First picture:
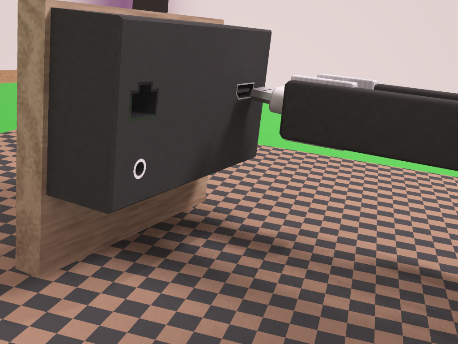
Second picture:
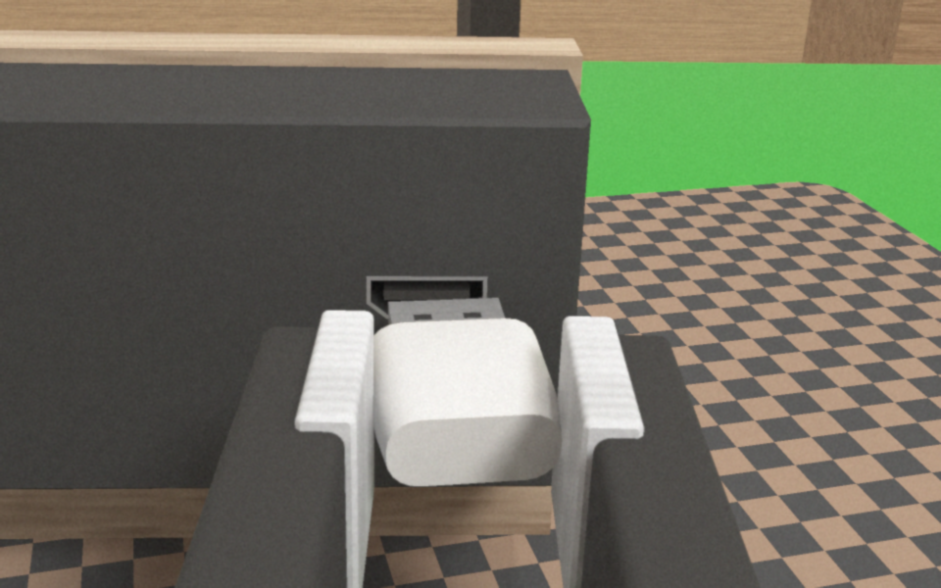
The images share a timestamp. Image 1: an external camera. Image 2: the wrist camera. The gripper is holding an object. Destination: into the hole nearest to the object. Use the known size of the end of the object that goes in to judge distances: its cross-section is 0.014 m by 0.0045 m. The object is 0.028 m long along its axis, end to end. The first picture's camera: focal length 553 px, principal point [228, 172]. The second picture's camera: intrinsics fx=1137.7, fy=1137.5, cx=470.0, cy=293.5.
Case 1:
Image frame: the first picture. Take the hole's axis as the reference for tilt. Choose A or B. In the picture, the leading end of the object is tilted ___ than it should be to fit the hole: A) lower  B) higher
B
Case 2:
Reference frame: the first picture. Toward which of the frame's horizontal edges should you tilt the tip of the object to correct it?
Toward the bottom edge
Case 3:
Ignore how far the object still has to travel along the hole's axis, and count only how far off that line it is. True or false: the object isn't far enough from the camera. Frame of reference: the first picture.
False
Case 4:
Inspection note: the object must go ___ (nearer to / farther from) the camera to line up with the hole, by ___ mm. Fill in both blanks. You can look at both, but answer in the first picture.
Nearer to, 2 mm
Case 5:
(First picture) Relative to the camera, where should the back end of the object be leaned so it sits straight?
Toward the camera
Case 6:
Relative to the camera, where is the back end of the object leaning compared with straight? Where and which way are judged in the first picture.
Away from the camera
